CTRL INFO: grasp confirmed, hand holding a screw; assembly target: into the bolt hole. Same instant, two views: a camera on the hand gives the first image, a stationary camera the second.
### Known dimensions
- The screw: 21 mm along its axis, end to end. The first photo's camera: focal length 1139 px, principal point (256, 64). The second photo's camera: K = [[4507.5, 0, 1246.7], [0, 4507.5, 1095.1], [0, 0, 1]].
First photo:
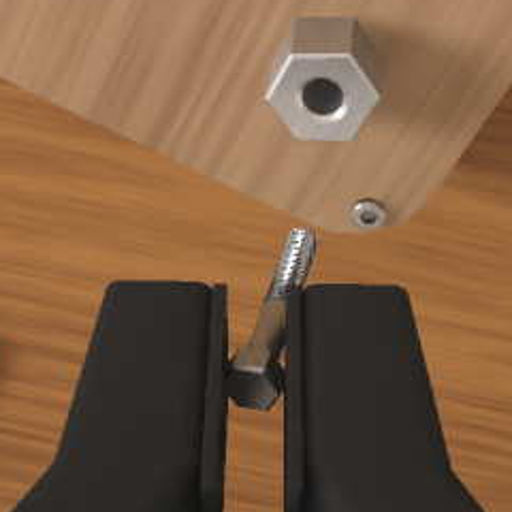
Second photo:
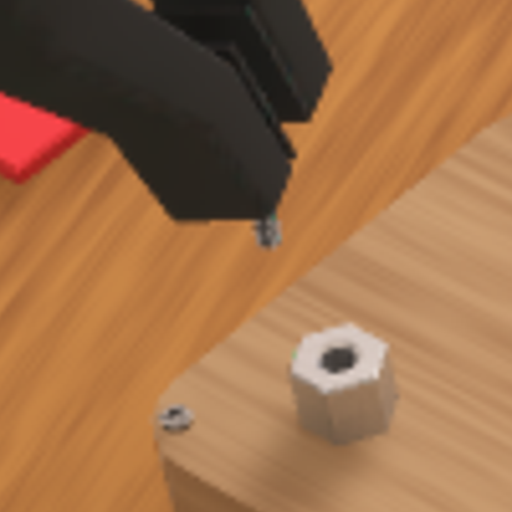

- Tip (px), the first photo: (303, 239)
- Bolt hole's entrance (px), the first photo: (322, 100)
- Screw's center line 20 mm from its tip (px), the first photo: (251, 384)
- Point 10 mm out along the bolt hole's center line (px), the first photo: (314, 149)
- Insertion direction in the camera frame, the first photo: [0.13, -0.47, 0.88]
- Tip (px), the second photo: (269, 242)
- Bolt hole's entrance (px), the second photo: (337, 356)
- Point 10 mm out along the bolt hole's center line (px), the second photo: (323, 295)
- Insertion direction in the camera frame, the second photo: [0.00, 0.60, 0.80]
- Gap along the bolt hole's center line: 17.4 mm
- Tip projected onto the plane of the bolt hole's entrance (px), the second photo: (294, 349)
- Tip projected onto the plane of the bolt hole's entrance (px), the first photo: (318, 144)
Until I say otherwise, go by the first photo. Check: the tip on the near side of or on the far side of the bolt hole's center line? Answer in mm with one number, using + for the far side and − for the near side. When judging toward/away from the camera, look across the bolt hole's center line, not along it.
5.6
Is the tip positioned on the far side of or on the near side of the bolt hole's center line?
Far side
